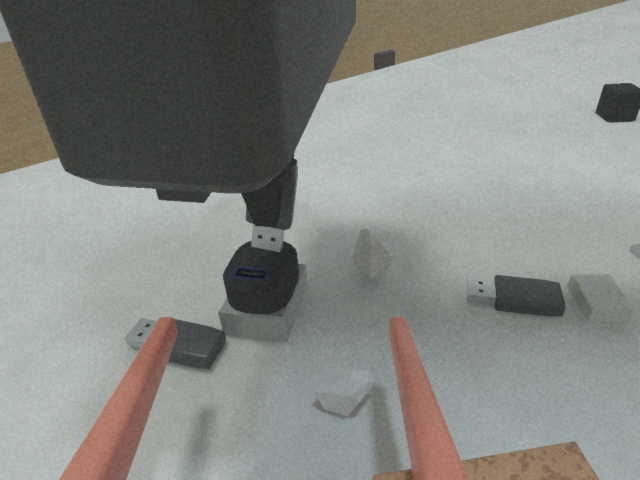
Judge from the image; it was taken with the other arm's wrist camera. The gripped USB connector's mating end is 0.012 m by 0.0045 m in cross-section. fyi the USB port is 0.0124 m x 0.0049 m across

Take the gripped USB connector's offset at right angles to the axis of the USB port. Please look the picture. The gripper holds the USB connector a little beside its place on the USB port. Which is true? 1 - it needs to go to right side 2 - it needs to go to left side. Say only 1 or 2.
2

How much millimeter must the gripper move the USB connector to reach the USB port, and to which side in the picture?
8.0 mm to the left

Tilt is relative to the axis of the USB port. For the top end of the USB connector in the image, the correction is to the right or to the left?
left

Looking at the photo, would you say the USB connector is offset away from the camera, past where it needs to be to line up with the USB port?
Yes
